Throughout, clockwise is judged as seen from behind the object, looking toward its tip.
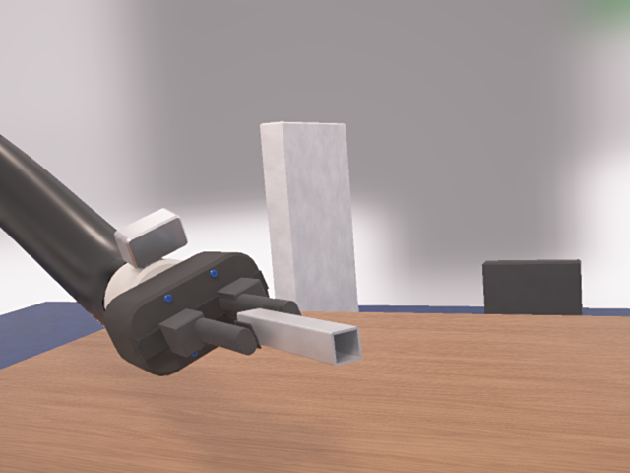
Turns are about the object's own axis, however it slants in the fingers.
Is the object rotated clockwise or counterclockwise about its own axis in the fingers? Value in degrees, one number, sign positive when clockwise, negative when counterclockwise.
-18.6

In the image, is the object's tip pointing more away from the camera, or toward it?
Toward
